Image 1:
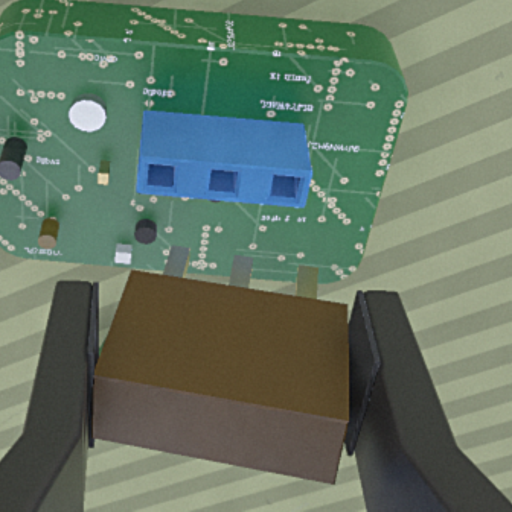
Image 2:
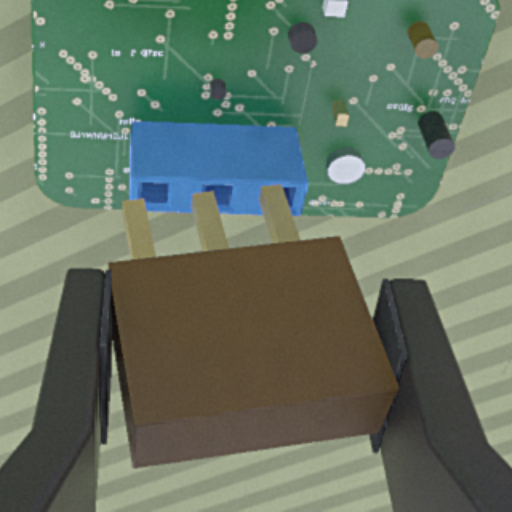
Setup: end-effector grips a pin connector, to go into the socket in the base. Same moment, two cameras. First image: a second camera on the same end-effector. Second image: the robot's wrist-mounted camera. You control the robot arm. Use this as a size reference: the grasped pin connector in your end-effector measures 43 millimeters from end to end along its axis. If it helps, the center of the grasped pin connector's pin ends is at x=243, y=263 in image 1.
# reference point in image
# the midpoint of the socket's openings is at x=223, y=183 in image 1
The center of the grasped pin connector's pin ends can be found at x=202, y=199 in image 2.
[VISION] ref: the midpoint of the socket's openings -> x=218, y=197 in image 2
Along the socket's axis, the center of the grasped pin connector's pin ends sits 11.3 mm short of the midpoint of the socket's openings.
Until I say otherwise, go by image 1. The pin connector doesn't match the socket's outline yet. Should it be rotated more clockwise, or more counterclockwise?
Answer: It should be rotated more clockwise.
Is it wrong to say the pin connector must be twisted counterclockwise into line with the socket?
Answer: Yes
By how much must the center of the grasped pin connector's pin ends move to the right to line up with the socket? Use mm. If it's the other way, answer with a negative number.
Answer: -3.1
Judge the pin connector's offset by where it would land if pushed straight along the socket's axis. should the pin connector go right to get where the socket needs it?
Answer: no
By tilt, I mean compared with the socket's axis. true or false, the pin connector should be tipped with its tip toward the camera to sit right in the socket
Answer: true
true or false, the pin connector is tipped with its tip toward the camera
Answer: false
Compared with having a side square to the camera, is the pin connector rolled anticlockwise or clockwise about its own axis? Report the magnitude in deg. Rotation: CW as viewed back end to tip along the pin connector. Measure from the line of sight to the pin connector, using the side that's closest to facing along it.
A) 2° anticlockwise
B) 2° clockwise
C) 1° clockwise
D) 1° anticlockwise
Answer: A
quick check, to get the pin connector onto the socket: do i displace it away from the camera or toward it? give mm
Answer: toward the camera, 10.7 mm
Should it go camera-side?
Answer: Yes.
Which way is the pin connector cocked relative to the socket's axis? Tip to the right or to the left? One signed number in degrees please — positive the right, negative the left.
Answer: 8
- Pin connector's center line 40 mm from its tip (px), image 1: x=216, y=417
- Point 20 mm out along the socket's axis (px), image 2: x=227, y=277
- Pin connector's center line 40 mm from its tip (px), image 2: x=259, y=412
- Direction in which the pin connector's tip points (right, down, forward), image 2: [-0.16, -0.71, 0.68]
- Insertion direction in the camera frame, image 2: [-0.02, -0.63, 0.78]
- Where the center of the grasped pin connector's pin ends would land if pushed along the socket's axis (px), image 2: x=198, y=156
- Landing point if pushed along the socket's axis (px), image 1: x=240, y=225
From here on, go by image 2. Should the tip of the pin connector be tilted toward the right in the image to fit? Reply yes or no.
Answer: yes
